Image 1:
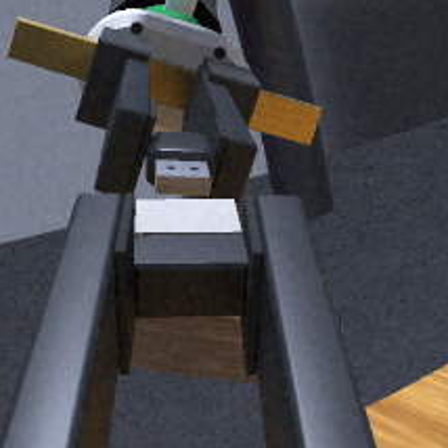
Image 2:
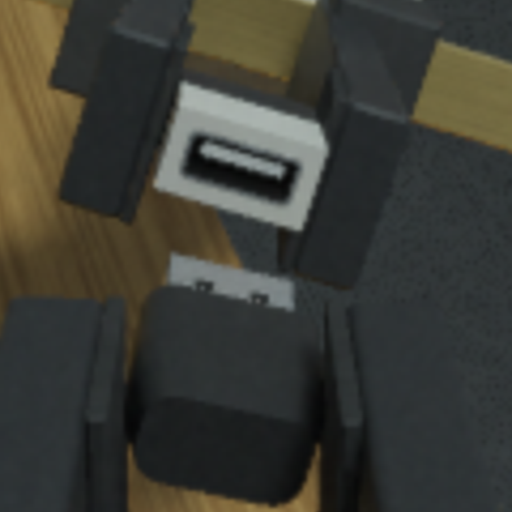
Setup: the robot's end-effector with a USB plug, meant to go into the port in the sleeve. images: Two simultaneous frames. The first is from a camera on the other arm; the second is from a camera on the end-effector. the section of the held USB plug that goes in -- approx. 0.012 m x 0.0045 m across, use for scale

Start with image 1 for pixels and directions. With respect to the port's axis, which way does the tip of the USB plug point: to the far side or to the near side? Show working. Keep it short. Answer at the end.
Tip at (182, 185)
30 mm back along its center line: (177, 148)
If it were straight, that would be at (178, 137)
The difference has a component of 10.6 px to the far side
At about 3.64 px/mm, that's 10.6 / 3.64 = 2.9 mm
Its back end leans asin(2.9 / 30) = 6° that way, so its tip points to the near side
Answer: Near side
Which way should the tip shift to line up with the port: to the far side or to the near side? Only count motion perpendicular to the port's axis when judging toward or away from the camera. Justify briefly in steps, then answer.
Image 1: tip at (182, 185), port at (185, 224)
Image 2: tip at (226, 287), port at (240, 168)
Let g be the gap along the axis, d the offset away from image 1's camera, and s the offset to the right in image 1
s ≈ 0.2 mm
In image 1 it looks 8.4 mm out along the axis: 0.46 g - 0.89 d = 8.4
In image 2 it looks 11.3 mm out along the axis: 0.25 g + 0.85 d - 0.46 s = 11.3
Solving: g = 28.2 mm, d = 5.1 mm
Answer: Near side
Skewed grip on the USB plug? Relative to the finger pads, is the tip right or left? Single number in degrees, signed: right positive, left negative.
0
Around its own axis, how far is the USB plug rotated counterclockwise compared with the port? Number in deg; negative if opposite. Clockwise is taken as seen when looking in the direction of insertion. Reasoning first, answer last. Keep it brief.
Across its tip, its midline runs from (155, 184) to (210, 187)
Matched to the port, that would run from (155, 186) to (210, 185)
So it's rolled about 3° counterclockwise
Answer: 3
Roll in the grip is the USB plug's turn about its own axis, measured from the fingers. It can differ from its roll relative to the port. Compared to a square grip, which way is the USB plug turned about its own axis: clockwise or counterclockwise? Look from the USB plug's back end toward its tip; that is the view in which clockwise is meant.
Clockwise
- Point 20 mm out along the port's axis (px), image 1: (181, 180)
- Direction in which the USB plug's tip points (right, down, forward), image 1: [0.06, 0.12, -0.99]
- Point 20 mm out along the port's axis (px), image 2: (246, 218)
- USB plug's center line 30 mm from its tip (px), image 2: (224, 441)
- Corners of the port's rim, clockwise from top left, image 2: (194, 132), (299, 164), (286, 204), (182, 173)
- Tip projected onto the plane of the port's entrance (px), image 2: (221, 207)
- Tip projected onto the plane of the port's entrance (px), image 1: (188, 247)
